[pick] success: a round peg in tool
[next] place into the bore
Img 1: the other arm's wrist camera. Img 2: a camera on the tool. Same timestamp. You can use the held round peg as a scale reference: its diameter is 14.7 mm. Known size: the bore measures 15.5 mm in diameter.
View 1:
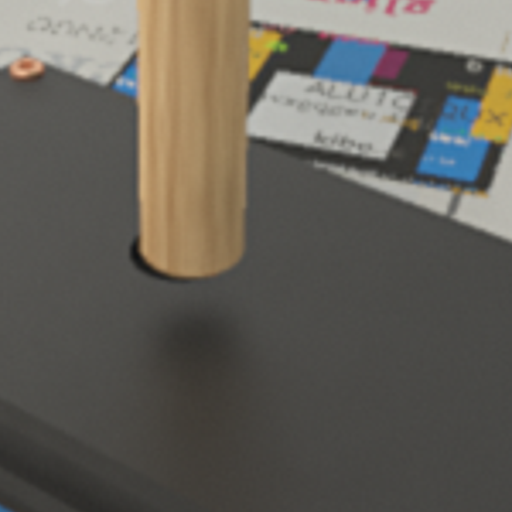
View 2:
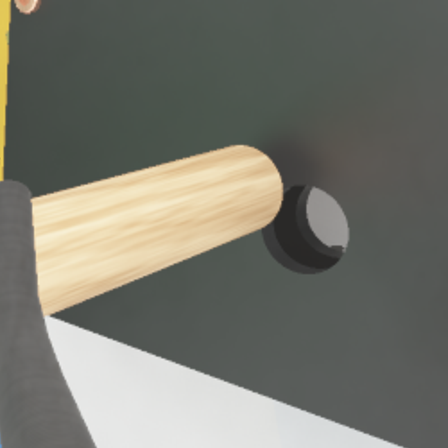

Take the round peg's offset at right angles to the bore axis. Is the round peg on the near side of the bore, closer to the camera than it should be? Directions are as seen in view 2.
No
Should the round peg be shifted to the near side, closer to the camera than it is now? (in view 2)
Yes
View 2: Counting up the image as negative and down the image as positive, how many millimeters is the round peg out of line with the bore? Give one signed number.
-10.2 mm
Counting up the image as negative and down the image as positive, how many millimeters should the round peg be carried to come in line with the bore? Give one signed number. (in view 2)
+10.2 mm
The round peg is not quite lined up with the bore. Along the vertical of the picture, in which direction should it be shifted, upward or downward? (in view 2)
Downward
